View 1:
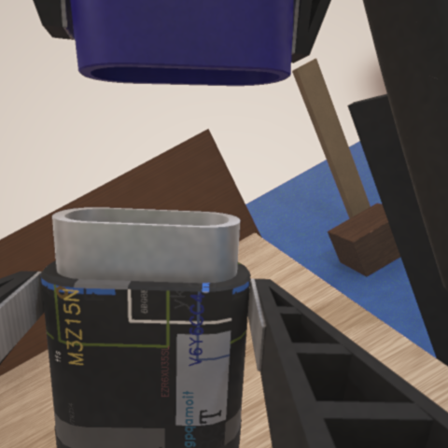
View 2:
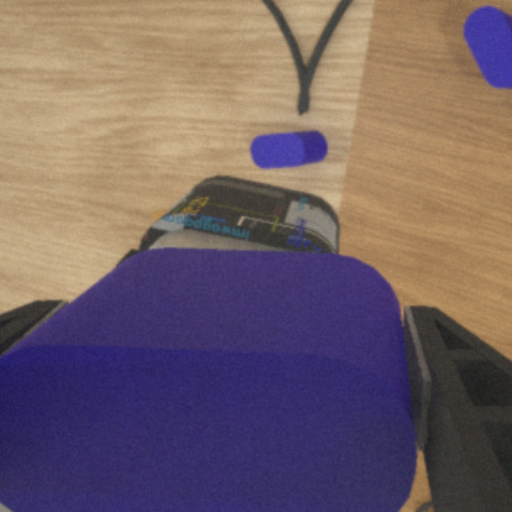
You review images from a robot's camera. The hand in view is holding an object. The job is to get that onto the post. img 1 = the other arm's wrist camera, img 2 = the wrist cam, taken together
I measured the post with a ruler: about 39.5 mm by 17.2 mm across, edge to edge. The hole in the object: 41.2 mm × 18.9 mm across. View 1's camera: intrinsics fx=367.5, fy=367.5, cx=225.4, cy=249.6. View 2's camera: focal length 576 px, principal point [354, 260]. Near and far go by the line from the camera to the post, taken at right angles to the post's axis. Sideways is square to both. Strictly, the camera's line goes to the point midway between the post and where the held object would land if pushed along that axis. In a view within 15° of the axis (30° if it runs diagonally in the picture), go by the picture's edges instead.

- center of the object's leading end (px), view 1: [188, 77]
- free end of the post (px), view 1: [149, 216]
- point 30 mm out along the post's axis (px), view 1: [147, 64]
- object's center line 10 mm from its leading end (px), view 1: [186, 26]
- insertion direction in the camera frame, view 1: [-0.05, 0.96, 0.27]
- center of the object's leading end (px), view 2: [252, 322]
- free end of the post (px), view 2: [229, 296]
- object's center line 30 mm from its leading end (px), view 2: [195, 443]
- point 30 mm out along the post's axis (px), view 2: [195, 370]
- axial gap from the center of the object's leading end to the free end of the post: 29.8 mm
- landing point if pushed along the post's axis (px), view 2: [273, 259]
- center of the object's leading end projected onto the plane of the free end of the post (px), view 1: [186, 210]
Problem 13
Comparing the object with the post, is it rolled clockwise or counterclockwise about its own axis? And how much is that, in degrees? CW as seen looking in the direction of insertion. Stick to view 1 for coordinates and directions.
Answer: counterclockwise, 11 degrees
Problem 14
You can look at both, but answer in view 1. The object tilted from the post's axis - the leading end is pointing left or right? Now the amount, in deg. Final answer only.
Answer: right, 3 degrees
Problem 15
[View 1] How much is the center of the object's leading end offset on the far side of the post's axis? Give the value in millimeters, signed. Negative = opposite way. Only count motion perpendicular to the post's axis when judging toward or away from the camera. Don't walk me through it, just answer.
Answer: 8.9
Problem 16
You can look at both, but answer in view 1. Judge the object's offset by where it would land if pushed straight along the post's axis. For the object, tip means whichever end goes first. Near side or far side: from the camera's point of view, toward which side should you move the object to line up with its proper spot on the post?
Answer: Near side
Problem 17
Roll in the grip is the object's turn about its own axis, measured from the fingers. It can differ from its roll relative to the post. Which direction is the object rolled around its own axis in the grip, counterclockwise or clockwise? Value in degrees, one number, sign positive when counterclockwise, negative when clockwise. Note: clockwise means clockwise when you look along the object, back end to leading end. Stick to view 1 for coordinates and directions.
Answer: 0
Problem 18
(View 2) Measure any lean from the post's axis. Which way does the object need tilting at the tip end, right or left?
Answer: Left
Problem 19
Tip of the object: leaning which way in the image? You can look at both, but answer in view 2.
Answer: Right
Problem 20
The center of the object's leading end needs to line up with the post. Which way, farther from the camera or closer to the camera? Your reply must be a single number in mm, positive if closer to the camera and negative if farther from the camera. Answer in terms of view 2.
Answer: -11.0
